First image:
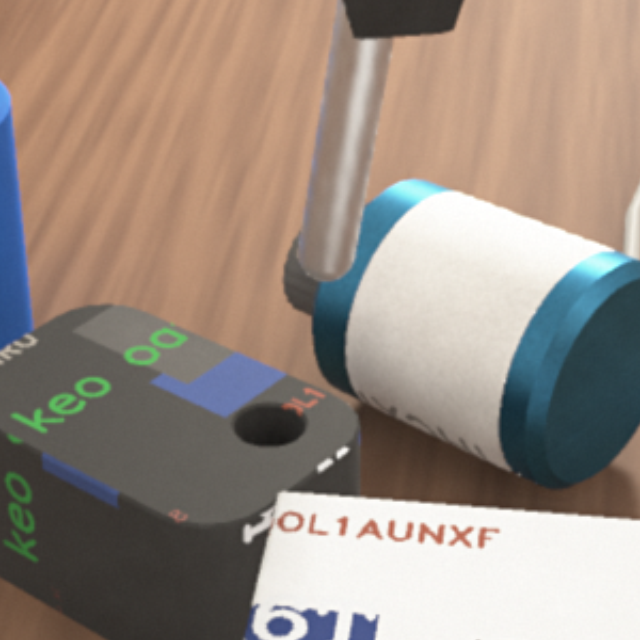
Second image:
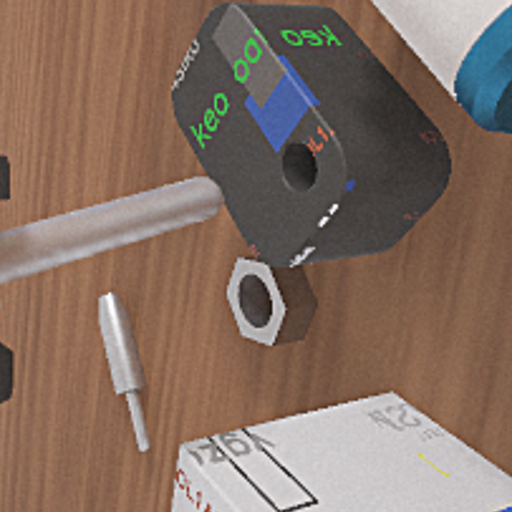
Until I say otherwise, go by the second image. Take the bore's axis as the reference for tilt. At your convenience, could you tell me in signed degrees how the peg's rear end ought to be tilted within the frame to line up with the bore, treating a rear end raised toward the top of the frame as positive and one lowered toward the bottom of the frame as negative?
+8°
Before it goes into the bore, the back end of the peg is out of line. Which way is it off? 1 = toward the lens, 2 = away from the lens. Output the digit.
1
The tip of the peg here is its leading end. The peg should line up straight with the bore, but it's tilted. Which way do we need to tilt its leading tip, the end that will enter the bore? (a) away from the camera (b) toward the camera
b
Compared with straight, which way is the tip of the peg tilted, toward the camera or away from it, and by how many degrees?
Away from the camera, 6°
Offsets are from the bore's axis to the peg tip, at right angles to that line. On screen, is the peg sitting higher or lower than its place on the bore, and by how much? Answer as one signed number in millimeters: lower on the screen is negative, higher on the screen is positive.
-3.7 mm
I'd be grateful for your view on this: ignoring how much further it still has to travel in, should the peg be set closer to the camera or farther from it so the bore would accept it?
farther
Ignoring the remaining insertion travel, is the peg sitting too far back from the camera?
No.
